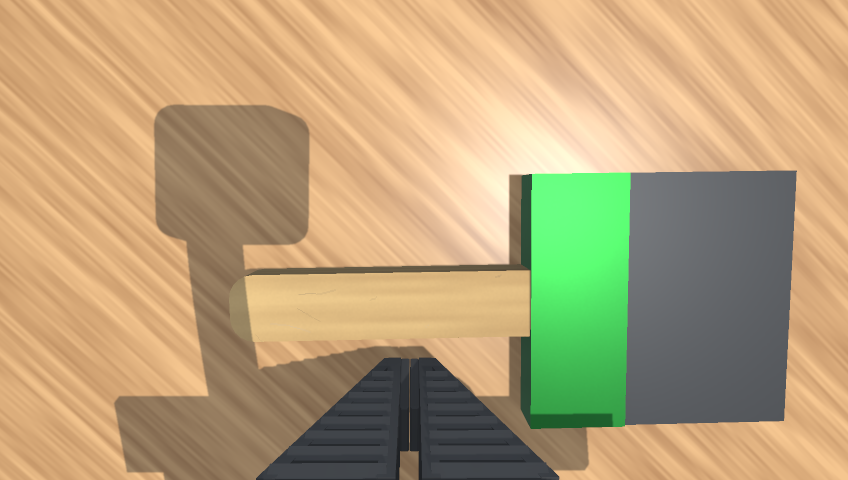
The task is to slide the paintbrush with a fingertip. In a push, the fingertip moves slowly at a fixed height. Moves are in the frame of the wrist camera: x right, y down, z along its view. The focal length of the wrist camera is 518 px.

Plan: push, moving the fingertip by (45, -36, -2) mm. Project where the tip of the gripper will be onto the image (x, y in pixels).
(572, 251)

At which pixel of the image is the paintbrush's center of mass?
(570, 298)

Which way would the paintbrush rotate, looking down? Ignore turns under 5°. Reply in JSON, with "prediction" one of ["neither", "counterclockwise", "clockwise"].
{"prediction": "clockwise"}

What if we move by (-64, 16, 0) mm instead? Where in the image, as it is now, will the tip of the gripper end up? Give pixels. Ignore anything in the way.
(178, 436)
